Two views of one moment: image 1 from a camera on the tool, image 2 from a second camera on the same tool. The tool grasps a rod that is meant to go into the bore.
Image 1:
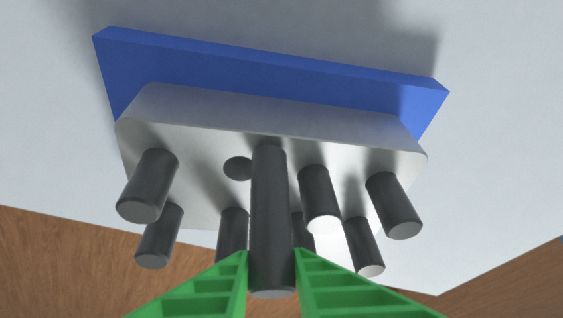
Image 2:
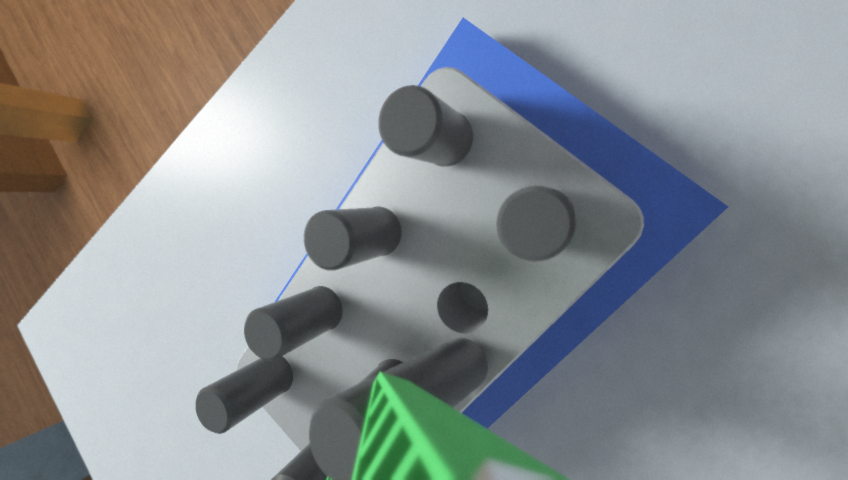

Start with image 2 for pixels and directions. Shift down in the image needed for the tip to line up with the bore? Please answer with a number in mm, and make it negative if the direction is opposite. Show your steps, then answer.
Tip at [464, 362], bore at [462, 307]
Gap along the axis ≈ 1.6 mm
Pushed straight in, it lands at [465, 360]
Its miss has a component of 52.3 px down in the image
Scale that way ≈ 2.87 px/mm
Offset = 52.3 / 2.87 = 18.2 mm
Final answer: -18.2
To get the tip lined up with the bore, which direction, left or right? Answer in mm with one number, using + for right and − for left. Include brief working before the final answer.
Tip at [464, 362], bore at [462, 307]
Gap along the axis ≈ 1.6 mm
Pushed straight in, it lands at [465, 360]
Its miss has a component of 4.9 px right
Scale that way ≈ 2.94 px/mm
Offset = 4.9 / 2.94 = 1.7 mm
Final answer: -1.7
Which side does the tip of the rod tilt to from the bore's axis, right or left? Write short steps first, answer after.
Tip at [464, 362]
50 mm back along its center line: [372, 420]
If it were straight, that would be at [406, 454]
The difference has a component of 36.7 px left
At about 4.26 px/mm, that's 36.7 / 4.26 = 8.6 mm
Its back end leans asin(8.6 / 50) = 10° that way, so its tip points right
Final answer: right
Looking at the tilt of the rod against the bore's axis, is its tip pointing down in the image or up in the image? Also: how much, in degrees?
6 deg down
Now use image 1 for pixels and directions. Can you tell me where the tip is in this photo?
[269, 154]
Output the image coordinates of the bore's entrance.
[240, 169]
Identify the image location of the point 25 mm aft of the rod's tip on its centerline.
[270, 199]
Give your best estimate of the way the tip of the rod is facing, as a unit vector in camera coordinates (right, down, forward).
[-0.03, -0.79, 0.61]
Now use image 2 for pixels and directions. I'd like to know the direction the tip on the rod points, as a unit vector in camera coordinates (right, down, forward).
[0.52, 0.00, 0.85]
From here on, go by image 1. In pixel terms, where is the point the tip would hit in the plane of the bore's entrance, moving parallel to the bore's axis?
[269, 152]
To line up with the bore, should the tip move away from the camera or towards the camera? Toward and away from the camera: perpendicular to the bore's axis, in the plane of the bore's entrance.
away
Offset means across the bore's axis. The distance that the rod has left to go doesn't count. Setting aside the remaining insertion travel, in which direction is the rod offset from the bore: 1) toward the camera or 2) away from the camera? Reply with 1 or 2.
1
